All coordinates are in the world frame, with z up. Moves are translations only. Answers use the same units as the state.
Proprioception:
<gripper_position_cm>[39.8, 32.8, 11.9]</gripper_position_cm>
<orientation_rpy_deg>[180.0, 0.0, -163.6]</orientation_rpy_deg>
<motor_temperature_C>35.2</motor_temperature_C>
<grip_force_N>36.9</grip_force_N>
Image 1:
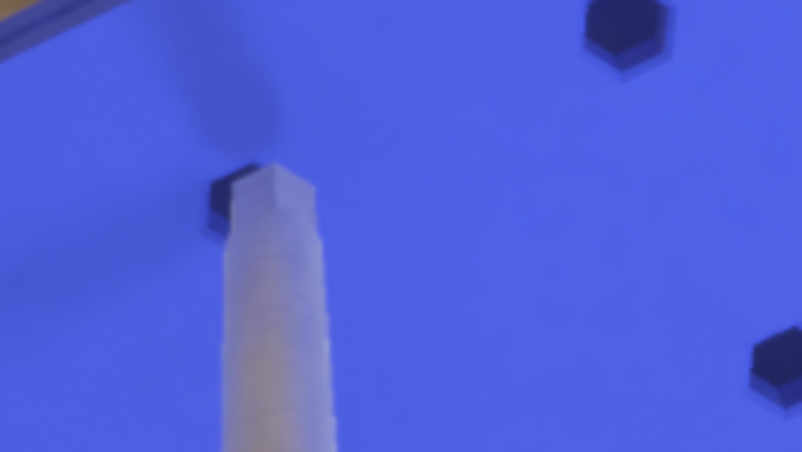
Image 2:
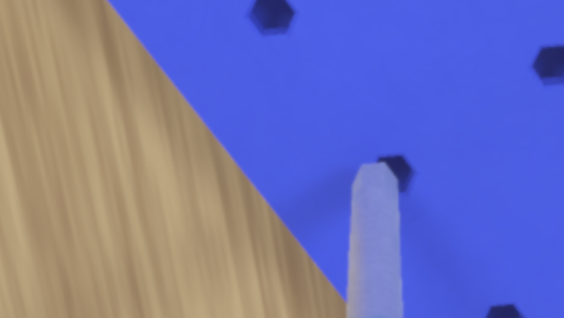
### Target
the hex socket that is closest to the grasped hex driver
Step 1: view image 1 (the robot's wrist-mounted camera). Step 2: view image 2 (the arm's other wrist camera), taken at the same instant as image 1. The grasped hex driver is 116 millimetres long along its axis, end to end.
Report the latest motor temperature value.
35.2 C
